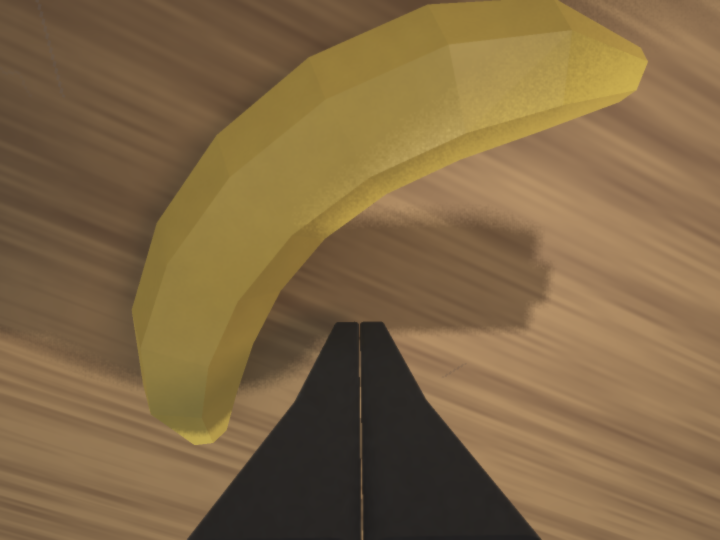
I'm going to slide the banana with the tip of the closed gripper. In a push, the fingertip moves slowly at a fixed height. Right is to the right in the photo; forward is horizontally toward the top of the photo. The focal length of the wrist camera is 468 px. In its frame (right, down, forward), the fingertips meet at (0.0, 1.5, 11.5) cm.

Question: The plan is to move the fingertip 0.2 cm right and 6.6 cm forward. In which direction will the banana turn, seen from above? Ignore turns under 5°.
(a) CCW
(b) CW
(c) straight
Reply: a
